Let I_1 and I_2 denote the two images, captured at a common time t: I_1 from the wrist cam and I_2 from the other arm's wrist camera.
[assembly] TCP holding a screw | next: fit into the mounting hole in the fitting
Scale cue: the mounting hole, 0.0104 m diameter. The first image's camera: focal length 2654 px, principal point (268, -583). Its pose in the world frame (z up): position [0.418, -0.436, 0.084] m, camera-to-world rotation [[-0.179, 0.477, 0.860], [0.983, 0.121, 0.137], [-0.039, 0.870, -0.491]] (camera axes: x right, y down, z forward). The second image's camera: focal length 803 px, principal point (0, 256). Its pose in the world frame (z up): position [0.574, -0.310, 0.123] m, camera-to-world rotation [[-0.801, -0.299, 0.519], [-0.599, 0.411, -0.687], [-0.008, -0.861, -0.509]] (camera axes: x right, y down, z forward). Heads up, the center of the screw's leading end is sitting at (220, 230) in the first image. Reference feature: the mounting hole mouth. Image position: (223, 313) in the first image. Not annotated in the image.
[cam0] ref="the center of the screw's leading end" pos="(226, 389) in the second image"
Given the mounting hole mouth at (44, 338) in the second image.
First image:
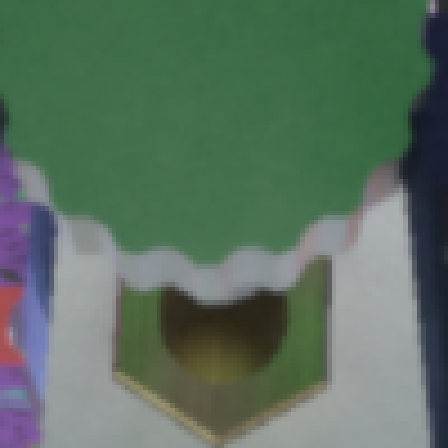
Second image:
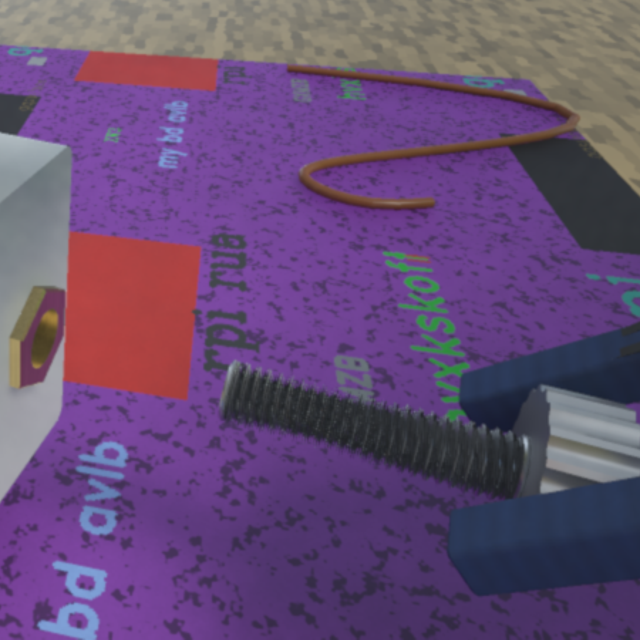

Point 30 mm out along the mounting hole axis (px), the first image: (232, 229)
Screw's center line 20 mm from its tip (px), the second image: (365, 428)
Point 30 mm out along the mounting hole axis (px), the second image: (221, 392)
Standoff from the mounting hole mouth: 30.5 mm
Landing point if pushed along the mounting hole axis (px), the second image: (46, 334)
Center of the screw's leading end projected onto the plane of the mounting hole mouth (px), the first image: (213, 316)

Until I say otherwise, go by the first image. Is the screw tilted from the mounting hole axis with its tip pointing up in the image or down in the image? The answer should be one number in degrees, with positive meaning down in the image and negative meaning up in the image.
-1

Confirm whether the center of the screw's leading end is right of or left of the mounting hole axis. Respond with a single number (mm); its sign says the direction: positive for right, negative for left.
-0.8

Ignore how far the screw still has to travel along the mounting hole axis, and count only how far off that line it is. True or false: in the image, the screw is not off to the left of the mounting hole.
False
